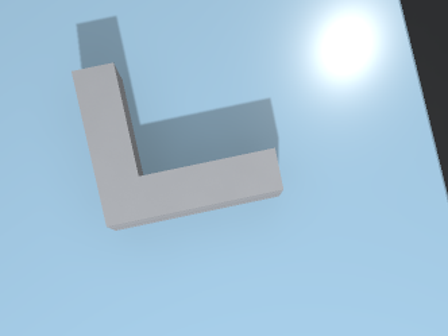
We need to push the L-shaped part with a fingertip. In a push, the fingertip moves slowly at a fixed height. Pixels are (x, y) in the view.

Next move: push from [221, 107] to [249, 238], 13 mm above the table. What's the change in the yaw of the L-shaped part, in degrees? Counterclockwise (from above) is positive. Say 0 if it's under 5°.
-45

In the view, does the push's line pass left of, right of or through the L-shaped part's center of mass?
Right of it

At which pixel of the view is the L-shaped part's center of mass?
[160, 167]

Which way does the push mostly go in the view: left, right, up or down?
down
